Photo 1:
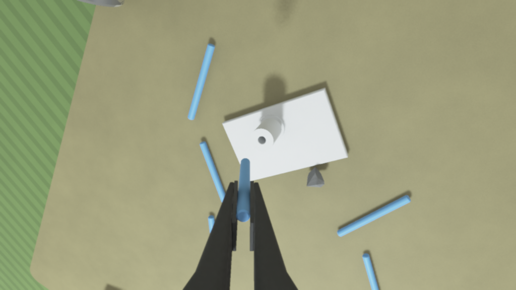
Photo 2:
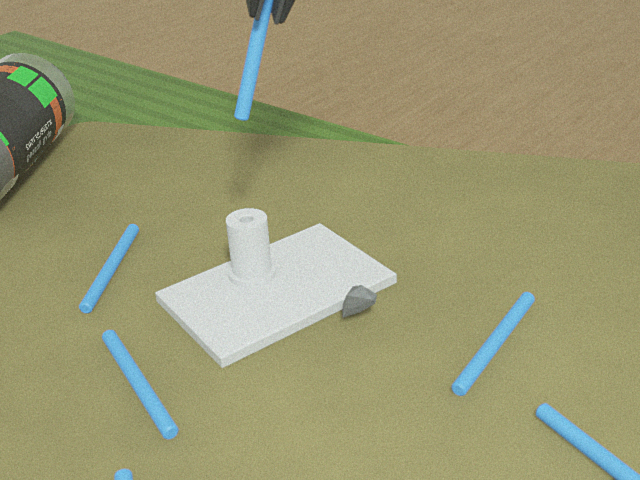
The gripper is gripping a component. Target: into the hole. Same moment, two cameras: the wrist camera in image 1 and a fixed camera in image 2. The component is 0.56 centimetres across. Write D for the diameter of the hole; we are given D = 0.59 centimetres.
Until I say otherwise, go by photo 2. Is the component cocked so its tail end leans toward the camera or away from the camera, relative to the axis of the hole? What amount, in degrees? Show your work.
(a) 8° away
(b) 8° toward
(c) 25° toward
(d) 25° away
If it were straight, the component would be seen about 67° from end-on
It's seen about 75° from end-on
Its tail end leans 75 - 67 = 8° away from the camera, so its tip points toward the camera
=> a

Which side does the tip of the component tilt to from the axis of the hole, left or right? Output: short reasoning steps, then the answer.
Tip at (241, 118)
30 mm back along its center line: (256, 42)
If it were straight, that would be at (233, 43)
The difference has a component of 24.1 px right
At about 2.7 px/mm, that's 24.1 / 2.7 = 8.9 mm
Its tail end leans asin(8.9 / 30) = 17° that way, so its tip points left
=> left

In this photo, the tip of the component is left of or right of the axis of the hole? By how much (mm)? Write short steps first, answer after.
Tip at (241, 118), hole at (246, 218)
Gap along the axis ≈ 43.1 mm
Pushed straight in, it lands at (251, 214)
Its miss has a component of 5.5 px right
Scale that way ≈ 2.42 px/mm
Offset = 5.5 / 2.42 = 2.3 mm
=> 2.3 mm right

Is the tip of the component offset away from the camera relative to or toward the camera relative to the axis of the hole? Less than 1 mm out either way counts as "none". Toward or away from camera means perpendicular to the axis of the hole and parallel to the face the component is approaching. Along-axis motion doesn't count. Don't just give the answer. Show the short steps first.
Photo 2: tip at (241, 118), hole at (246, 218)
Photo 1: tip at (245, 162), hole at (261, 140)
Let g be the gap along the axis, d the offset away from photo 2's camera, and s the offset to the right in photo 2
s ≈ 2.3 mm
In photo 2 it looks 38.8 mm out along the axis: 0.86 g + 0.5 d = 38.8
In photo 1 it looks 16.1 mm out along the axis: 0.45 g - 0.78 d - 0.43 s = 16.1
Solving: g = 43.3 mm, d = 3.1 mm
=> away
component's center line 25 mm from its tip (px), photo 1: (244, 178)
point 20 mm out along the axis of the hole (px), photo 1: (253, 150)
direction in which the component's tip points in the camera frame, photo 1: [-0.02, -0.29, 0.96]
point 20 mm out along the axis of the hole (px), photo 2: (241, 175)
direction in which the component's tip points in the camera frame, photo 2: [-0.23, 0.90, 0.37]
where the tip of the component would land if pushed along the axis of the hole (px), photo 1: (265, 136)

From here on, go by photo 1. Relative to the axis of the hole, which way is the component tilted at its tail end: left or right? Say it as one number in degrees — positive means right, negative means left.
+18

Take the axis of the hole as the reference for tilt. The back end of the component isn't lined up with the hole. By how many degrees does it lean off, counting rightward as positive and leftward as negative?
+18°
